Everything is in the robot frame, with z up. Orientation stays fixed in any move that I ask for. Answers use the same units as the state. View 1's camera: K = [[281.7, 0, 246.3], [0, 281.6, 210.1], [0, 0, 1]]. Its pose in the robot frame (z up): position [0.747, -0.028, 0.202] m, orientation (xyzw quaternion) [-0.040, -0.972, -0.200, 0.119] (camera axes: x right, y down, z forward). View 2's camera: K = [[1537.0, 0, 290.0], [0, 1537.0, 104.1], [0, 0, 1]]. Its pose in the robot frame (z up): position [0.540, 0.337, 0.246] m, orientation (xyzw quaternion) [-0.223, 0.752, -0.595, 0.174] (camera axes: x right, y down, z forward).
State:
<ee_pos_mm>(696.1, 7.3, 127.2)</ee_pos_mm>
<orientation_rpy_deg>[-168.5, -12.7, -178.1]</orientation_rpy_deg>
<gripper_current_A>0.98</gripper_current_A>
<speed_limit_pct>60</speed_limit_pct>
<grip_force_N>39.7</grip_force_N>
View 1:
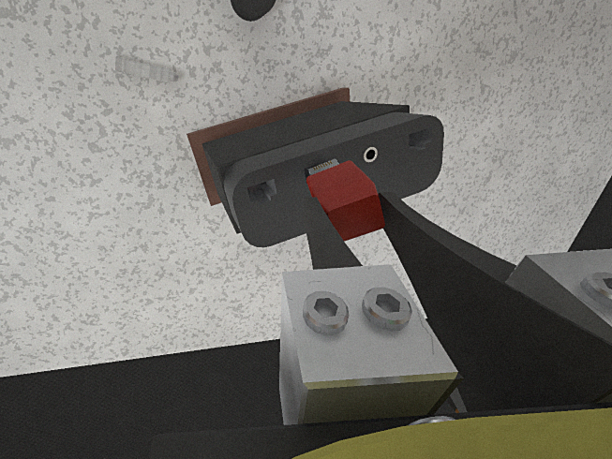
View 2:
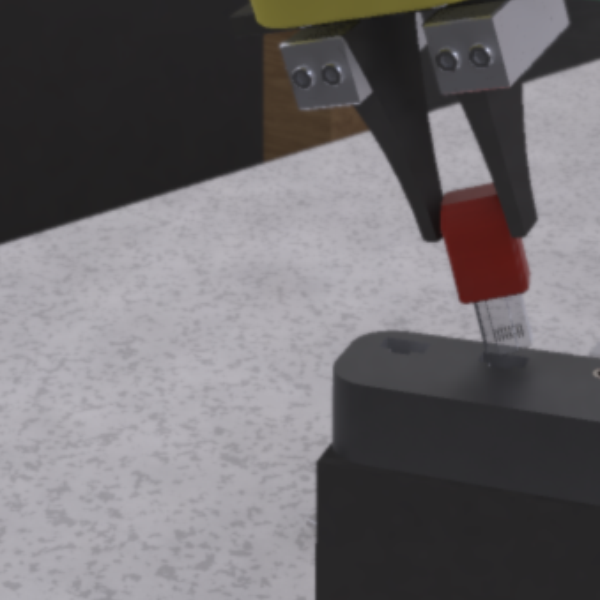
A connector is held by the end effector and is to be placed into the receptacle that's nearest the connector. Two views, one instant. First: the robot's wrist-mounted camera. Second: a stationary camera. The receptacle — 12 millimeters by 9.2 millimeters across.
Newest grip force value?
39.7 N
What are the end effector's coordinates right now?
(696.1, 7.3, 127.2)
